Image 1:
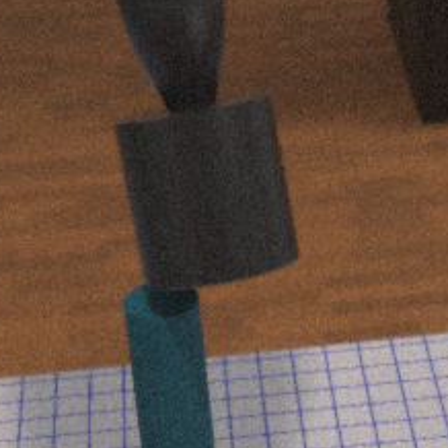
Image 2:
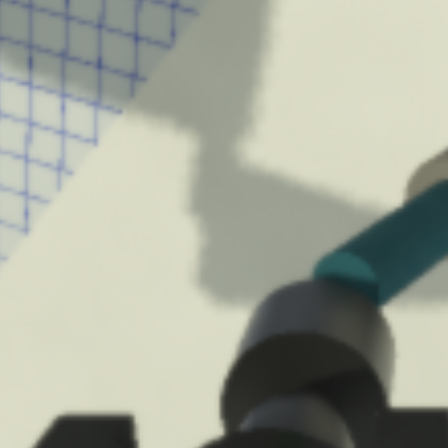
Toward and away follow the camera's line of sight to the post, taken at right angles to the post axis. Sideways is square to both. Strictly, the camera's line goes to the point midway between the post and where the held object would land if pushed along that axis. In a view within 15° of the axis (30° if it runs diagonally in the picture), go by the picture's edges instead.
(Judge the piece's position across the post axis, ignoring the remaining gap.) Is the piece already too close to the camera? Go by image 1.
Yes
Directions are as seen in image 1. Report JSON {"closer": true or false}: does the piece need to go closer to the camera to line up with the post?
{"closer": false}
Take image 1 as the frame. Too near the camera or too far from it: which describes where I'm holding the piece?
Too near the camera.
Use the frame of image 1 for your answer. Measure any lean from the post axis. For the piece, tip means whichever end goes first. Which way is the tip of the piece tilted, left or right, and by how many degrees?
Right, 5 degrees
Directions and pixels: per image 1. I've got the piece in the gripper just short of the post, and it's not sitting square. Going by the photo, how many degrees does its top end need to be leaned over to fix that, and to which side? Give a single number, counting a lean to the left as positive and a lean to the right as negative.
-5°
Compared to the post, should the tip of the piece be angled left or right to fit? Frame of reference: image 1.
Left.
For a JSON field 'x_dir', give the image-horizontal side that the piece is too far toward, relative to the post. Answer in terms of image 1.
right
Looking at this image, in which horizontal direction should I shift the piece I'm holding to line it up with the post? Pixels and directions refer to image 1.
To the left.
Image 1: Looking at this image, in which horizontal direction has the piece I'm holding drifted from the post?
To the right.
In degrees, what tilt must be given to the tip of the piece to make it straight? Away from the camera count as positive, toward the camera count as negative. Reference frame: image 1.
+20°
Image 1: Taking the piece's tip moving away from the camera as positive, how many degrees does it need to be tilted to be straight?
20°
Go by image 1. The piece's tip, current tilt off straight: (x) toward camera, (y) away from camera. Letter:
x
